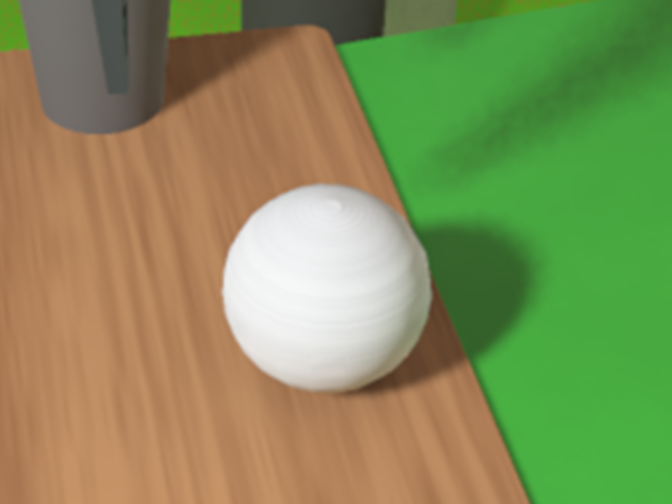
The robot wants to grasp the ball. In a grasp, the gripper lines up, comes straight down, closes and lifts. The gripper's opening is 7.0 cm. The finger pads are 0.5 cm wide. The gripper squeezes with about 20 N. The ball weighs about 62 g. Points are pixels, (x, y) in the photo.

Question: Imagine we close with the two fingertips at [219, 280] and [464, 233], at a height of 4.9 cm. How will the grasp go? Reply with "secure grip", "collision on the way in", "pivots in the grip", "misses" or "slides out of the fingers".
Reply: slides out of the fingers
